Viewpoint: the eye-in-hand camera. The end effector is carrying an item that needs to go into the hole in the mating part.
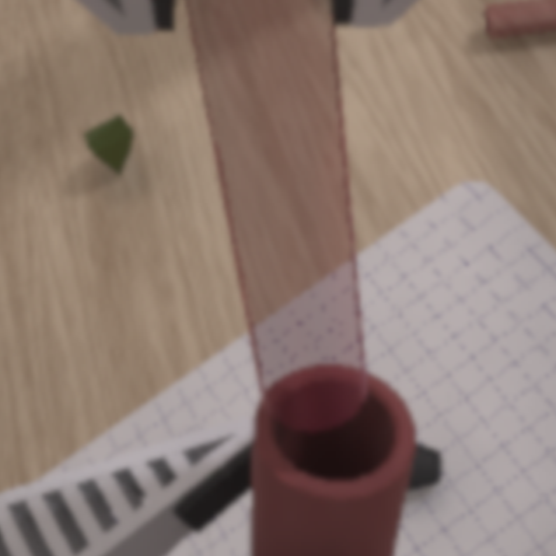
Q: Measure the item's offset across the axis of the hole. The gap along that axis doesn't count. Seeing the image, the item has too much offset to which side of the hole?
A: The left
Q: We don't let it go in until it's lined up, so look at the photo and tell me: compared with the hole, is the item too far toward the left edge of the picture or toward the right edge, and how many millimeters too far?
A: Toward the left edge, 3 mm
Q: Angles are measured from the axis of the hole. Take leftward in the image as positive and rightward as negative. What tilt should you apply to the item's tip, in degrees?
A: 8°
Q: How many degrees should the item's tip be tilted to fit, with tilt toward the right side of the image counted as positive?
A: -8°
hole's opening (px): [334, 425]
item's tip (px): [314, 390]
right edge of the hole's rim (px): [395, 432]
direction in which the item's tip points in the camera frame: [0.13, 0.78, 0.61]
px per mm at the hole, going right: 7.3
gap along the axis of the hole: 8 mm
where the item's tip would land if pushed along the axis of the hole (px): [311, 426]
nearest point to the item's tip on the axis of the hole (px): [338, 390]
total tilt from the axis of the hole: 8 deg
